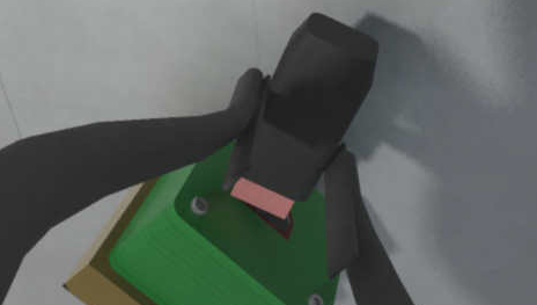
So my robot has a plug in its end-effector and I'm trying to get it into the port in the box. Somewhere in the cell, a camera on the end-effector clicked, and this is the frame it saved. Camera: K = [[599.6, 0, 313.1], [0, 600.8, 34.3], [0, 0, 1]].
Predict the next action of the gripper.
Swing the plug's back end 19° toward the bottom of the picture and 8° to the far side, pivoting on its tip. Shift the plug 3 mm toward the bottom of the picture and 3 mm to the far side. Then slide it straight in.
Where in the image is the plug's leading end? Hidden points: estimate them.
[261, 197]
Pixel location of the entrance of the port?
[268, 205]
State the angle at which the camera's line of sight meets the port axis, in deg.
50
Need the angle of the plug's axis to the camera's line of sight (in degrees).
45
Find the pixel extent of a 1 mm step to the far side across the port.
2.7
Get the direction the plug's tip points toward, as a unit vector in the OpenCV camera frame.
[-0.38, 0.79, 0.49]
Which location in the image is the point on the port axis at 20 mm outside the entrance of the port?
[323, 165]
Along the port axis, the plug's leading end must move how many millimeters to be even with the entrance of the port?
2 mm
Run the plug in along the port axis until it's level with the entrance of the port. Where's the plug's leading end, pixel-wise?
[254, 201]
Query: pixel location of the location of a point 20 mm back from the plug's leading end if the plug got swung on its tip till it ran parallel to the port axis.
[317, 155]
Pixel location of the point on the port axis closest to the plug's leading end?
[275, 201]
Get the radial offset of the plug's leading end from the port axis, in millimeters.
4
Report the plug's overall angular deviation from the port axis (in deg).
20
